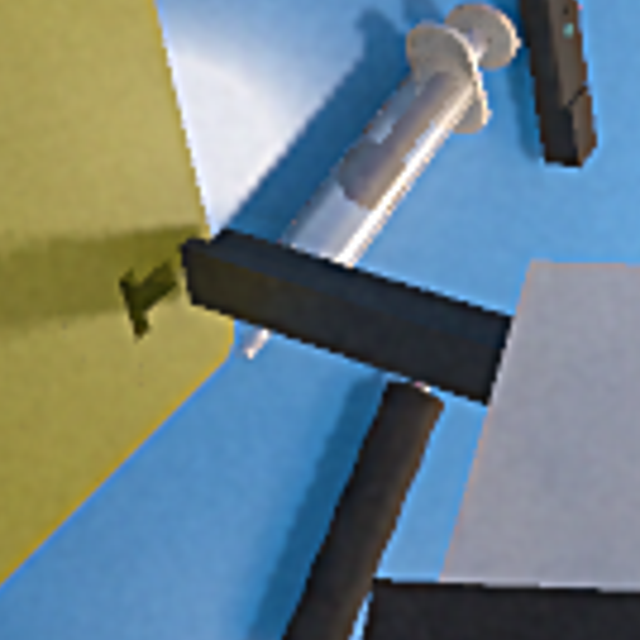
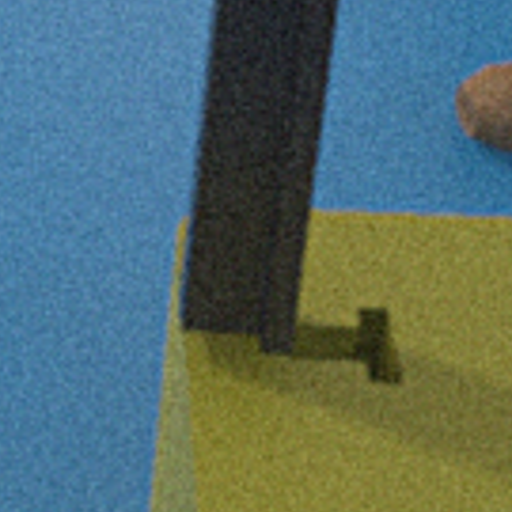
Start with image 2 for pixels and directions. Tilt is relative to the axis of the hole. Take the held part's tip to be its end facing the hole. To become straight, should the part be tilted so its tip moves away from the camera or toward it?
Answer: It should be tilted so its tip moves away from the camera.
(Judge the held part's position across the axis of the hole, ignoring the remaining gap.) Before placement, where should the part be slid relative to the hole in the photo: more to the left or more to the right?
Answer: It should be slid more to the right.
